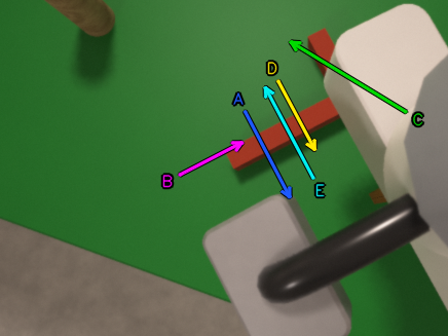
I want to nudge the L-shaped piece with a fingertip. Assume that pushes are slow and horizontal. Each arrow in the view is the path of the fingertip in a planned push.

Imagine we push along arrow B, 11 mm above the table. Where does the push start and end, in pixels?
From (179, 174) to (241, 142)

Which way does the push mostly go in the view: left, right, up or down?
right

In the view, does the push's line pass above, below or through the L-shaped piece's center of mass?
Through it

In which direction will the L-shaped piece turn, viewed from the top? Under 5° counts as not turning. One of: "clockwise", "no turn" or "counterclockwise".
no turn
